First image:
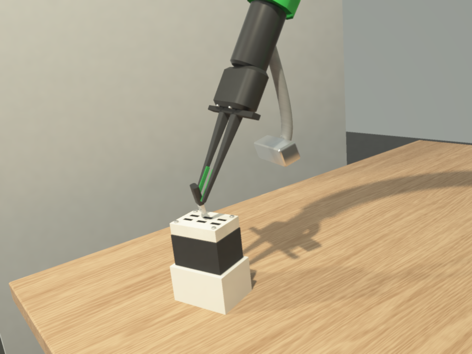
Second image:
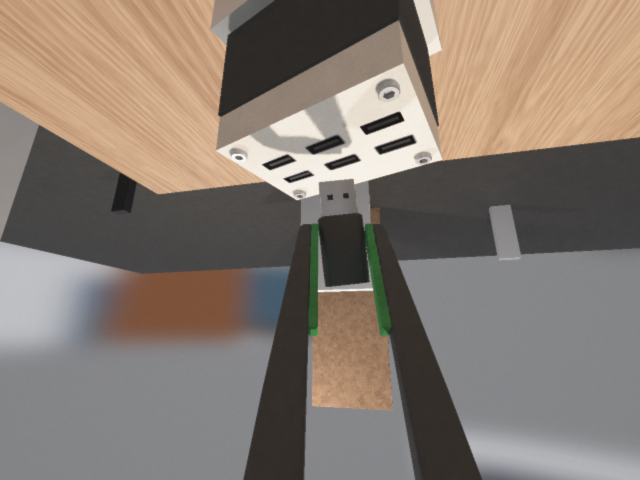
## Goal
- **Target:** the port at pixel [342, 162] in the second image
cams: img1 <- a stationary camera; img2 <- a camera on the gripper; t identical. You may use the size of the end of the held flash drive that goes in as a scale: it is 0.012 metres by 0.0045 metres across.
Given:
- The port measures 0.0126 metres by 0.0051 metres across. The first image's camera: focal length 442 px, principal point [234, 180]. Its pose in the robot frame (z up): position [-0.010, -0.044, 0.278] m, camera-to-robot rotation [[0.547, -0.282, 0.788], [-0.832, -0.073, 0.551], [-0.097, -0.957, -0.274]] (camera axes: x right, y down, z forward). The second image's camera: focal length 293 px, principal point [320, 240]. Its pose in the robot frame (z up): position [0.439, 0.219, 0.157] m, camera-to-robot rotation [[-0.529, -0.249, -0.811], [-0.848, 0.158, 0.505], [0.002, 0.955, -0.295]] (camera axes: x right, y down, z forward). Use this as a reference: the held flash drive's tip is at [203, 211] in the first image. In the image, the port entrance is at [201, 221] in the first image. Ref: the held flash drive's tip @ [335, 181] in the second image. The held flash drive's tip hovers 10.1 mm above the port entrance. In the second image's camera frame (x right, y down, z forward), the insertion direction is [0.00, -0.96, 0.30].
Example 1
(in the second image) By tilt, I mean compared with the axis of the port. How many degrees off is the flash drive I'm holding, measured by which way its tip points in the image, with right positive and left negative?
-5°
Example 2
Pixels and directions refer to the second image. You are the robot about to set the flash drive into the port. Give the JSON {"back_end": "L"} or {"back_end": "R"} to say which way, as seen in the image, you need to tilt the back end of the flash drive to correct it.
{"back_end": "L"}
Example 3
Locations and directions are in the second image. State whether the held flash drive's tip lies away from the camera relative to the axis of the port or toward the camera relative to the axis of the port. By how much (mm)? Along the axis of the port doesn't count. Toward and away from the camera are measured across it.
4.4 mm toward
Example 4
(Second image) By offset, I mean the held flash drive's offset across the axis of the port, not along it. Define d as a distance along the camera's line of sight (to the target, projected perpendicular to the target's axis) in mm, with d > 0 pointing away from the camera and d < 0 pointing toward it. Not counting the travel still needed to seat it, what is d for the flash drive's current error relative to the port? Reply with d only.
-4.4
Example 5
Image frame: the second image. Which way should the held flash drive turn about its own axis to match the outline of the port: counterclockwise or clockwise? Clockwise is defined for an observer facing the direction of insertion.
Counterclockwise
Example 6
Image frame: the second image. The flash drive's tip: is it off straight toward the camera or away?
Toward, by 14°.
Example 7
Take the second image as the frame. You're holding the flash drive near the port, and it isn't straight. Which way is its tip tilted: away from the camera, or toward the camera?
toward
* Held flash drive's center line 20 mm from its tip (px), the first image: [197, 197]
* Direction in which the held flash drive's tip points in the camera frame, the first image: [0.26, 0.86, 0.45]
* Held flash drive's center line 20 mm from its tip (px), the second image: [342, 239]
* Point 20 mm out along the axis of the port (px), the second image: [343, 213]
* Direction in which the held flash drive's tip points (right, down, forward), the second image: [-0.11, -0.99, 0.07]
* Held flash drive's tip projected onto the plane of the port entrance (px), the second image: [335, 155]
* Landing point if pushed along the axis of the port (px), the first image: [204, 220]
